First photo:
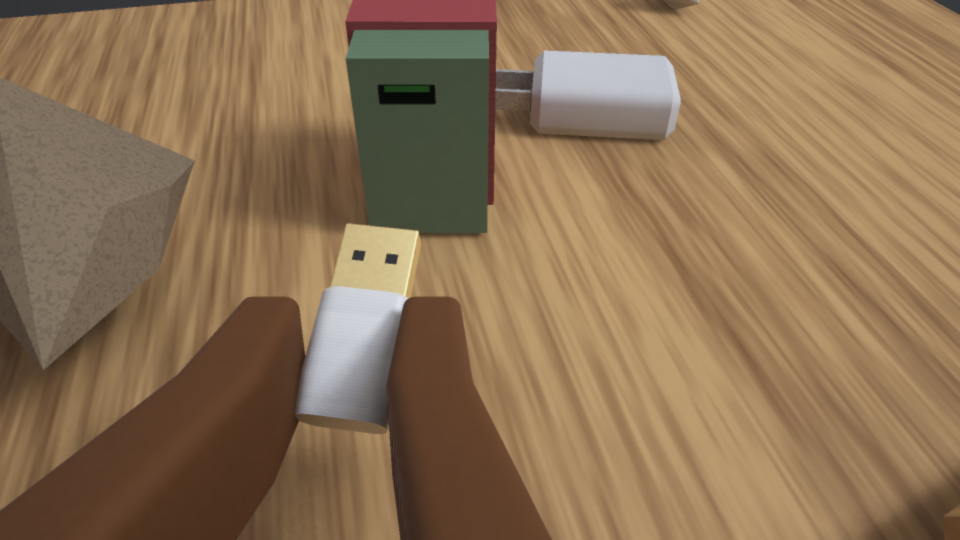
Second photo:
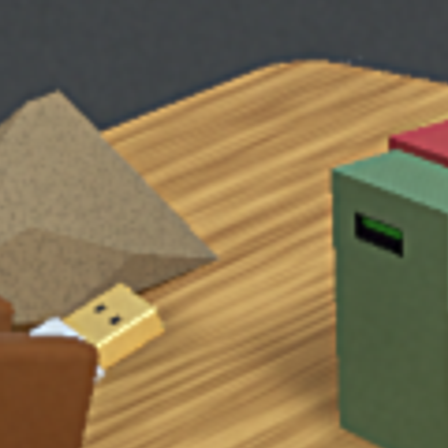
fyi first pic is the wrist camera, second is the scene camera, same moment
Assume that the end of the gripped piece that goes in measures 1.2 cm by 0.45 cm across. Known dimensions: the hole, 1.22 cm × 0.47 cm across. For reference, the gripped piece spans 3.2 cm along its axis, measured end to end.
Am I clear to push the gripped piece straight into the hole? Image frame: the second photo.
No. Tilt the gripped piece's rear end 15° toward the top of the picture and 16° nearer to the camera, pivoting on its tip. Then slide it straight in.
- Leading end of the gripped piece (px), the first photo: (384, 233)
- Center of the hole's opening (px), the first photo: (406, 94)
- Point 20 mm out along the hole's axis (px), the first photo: (398, 145)
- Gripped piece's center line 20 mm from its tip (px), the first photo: (358, 347)
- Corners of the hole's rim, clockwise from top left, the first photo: (377, 84), (435, 84), (436, 104), (379, 104)
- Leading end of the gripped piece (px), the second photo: (143, 306)
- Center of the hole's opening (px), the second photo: (378, 234)
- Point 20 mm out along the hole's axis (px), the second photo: (280, 264)
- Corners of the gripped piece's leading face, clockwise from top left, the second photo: (120, 282), (156, 307), (166, 331), (130, 305)
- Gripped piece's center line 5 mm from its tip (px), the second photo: (116, 323)
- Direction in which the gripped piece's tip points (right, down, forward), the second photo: [0.83, -0.52, 0.22]
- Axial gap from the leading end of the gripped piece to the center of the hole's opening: 46.3 mm
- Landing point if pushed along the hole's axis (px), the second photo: (378, 234)
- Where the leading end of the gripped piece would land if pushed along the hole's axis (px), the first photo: (406, 94)
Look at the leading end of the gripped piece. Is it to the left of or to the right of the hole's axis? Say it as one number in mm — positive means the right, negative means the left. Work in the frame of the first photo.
-0.1
